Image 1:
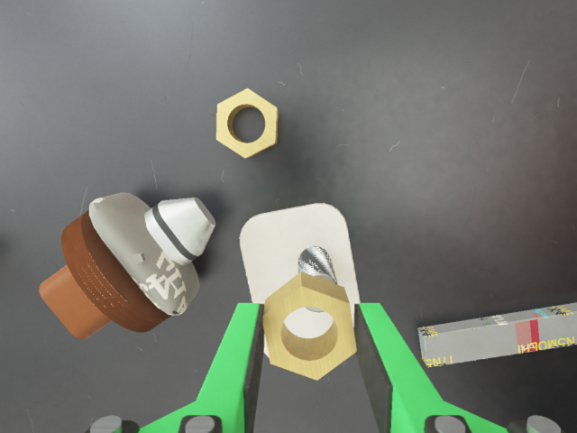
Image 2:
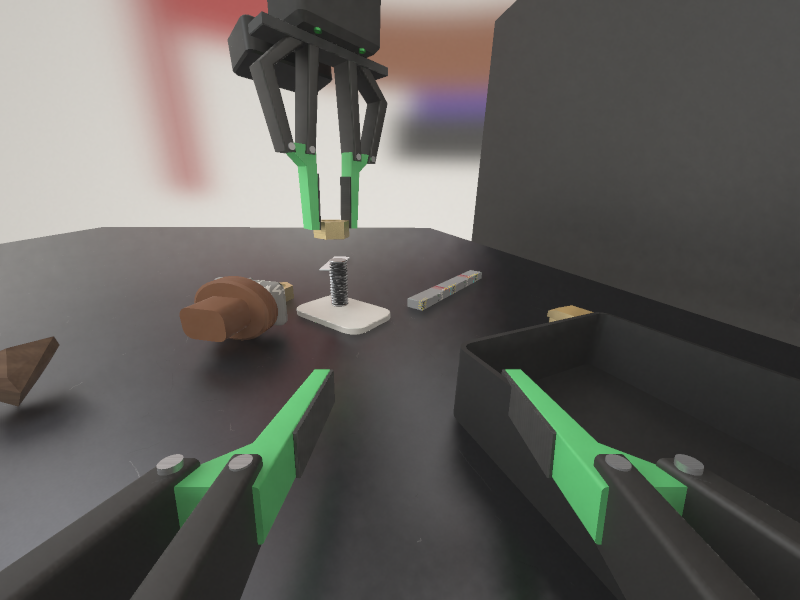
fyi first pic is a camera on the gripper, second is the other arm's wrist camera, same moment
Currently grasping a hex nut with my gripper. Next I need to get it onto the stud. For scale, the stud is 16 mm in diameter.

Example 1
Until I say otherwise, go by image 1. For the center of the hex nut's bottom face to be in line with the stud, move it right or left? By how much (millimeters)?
Right, 4.3 mm

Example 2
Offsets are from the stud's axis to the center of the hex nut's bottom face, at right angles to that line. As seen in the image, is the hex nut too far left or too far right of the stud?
Too far left

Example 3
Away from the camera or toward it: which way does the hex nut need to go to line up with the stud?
away

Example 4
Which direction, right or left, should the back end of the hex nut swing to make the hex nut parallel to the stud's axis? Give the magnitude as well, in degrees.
0°

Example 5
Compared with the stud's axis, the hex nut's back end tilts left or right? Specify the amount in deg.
0°
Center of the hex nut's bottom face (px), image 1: (308, 314)
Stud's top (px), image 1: (318, 293)
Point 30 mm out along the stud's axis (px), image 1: (323, 330)
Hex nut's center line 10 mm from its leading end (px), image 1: (309, 328)
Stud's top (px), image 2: (337, 259)
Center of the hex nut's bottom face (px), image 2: (332, 237)
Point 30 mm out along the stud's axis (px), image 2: (336, 224)
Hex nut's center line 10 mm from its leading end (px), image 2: (331, 225)
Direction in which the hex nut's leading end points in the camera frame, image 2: [-0.03, 0.94, 0.34]
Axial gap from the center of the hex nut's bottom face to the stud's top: 19.6 mm
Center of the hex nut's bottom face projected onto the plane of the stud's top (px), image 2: (333, 260)
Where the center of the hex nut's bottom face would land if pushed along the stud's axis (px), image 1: (307, 292)
